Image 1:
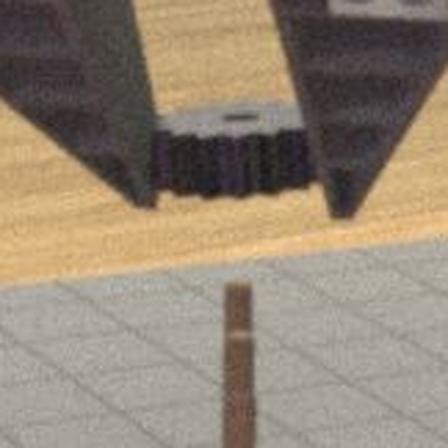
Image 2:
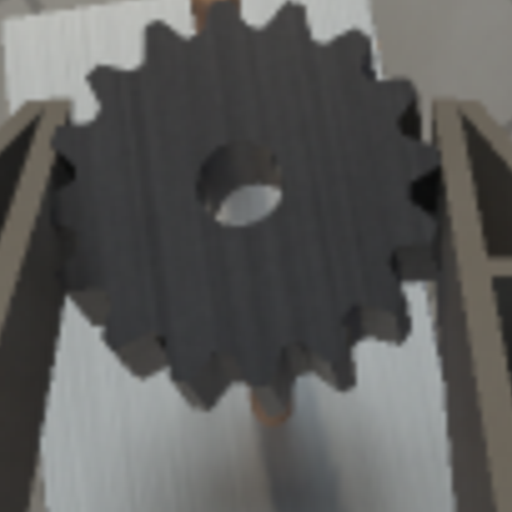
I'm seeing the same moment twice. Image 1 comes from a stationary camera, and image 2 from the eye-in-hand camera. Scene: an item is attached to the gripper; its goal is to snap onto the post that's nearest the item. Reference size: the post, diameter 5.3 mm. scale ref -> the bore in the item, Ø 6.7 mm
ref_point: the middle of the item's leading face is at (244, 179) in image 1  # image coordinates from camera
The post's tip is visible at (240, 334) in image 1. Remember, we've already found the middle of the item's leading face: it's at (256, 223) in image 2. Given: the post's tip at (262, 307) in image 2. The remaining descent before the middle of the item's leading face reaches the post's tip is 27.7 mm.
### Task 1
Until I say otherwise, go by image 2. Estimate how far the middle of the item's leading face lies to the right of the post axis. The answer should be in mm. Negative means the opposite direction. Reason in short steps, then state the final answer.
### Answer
Leading end at (256, 223), post at (262, 307)
Gap along the axis ≈ 27.7 mm
Pushed straight on, it lands at (264, 305)
Its miss has a component of 1.8 px to the right
Scale that way ≈ 10.36 px/mm
Offset = 1.8 / 10.36 = 0.2 mm
=> 0.2

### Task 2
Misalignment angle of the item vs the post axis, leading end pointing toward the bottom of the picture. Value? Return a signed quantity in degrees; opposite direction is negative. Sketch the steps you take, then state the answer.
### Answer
Leading end at (256, 223)
10 mm back along its center line: (241, 186)
If it were straight, that would be at (252, 187)
The difference has a component of 0.5 px toward the top of the picture
At about 12.52 px/mm, that's 0.5 / 12.52 = 0.0 mm
Its top leans asin(0.0 / 10) = 0° that way
=> 0

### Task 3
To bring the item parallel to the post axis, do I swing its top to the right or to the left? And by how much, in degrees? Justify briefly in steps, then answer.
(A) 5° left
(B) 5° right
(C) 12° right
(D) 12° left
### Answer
Leading end at (256, 223)
10 mm back along its center line: (241, 186)
If it were straight, that would be at (252, 187)
The difference has a component of 11.4 px to the left
At about 12.92 px/mm, that's 11.4 / 12.92 = 0.9 mm
Its top leans asin(0.9 / 10) = 5° that way, so its leading end points to the right
=> B
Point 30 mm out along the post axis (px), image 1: (243, 167)
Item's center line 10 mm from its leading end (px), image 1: (240, 123)
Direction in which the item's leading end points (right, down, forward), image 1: [0.04, 0.98, 0.20]
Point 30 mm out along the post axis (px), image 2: (253, 218)
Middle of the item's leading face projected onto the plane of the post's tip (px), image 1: (241, 334)
